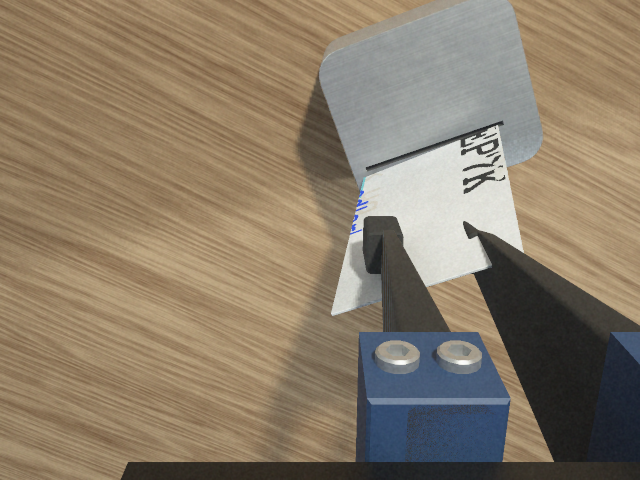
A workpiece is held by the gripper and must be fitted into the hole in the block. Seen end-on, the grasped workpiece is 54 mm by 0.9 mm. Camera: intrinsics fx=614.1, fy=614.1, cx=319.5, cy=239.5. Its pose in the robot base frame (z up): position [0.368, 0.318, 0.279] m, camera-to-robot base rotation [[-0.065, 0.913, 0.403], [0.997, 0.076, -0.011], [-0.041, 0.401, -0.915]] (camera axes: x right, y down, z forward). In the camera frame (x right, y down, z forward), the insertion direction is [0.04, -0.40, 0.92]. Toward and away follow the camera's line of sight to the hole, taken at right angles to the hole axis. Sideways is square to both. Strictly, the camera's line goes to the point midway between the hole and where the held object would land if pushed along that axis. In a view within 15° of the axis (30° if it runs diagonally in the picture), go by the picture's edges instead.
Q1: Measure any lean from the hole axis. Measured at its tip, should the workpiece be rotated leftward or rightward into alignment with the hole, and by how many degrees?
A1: Leftward, 10°
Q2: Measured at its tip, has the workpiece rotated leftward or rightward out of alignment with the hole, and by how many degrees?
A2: Rightward, 10°
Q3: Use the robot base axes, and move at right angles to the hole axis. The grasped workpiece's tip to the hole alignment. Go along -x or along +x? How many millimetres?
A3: -x, 1.2 mm
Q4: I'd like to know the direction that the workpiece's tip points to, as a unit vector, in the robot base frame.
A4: [-0.16, 0.12, -0.98]
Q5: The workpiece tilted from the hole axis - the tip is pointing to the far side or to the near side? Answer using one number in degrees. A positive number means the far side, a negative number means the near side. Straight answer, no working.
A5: -4
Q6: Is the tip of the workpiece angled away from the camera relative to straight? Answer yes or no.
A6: no
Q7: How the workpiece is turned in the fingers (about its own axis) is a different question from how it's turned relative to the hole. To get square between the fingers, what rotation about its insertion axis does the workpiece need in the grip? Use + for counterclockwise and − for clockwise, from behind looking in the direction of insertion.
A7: -28°
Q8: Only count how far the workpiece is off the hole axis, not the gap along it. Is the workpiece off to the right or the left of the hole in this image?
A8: The left
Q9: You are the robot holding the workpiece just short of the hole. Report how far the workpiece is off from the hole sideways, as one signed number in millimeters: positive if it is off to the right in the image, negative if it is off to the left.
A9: -2.8 mm
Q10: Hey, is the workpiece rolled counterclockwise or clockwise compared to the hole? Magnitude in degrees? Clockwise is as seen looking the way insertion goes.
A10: Counterclockwise, 6°
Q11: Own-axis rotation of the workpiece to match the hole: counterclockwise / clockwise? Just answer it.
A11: Clockwise
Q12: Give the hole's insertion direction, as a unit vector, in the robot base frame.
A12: [0.00, 0.00, -1.00]
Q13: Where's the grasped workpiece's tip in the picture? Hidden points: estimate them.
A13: (428, 153)
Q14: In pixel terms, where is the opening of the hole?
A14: (433, 146)
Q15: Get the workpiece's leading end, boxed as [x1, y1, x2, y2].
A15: [366, 126, 494, 178]
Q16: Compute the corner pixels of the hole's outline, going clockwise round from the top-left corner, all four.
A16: (366, 167), (501, 120), (502, 125), (368, 171)
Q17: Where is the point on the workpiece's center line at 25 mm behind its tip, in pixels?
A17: (426, 183)
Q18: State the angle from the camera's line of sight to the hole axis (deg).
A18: 17°
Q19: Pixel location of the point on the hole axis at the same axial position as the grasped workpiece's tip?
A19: (435, 150)
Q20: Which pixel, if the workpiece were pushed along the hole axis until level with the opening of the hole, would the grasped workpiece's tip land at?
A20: (426, 149)
